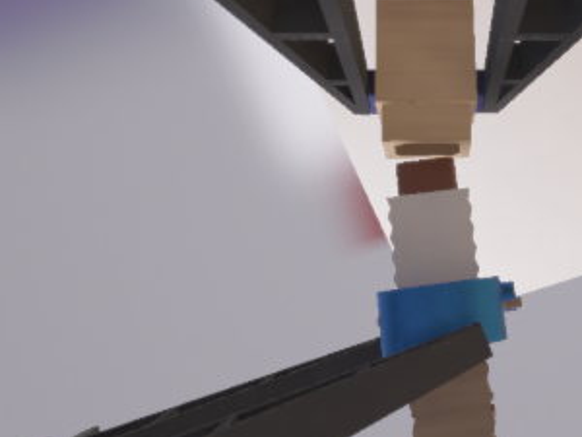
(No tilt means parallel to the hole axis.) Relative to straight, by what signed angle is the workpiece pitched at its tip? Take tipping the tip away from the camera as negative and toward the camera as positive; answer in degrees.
+4°
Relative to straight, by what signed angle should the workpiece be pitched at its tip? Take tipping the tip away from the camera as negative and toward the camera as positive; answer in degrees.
-4°
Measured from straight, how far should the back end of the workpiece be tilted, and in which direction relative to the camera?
4°, toward the camera
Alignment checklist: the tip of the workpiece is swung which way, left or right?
left
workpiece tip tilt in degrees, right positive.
-5
